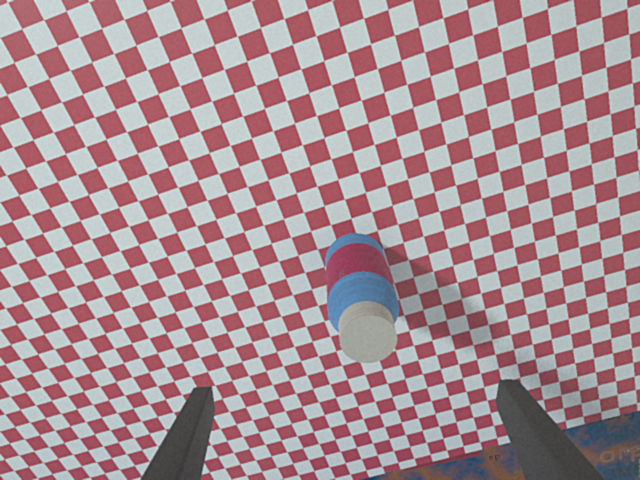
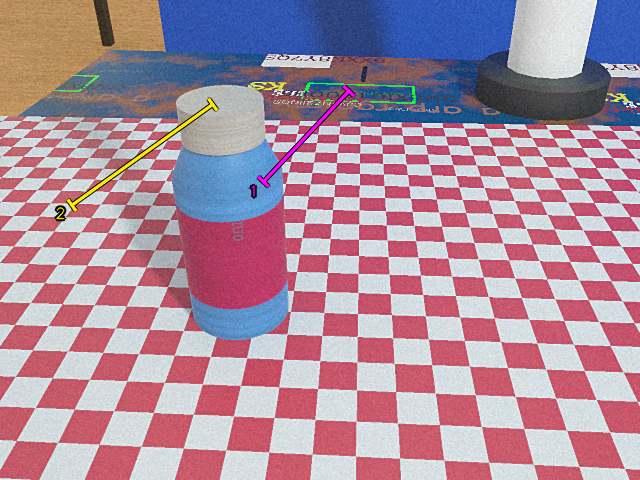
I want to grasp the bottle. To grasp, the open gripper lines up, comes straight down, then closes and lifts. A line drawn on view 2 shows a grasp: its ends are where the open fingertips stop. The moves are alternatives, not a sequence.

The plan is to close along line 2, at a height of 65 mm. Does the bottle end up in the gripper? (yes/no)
no

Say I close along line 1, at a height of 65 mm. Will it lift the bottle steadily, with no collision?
No.
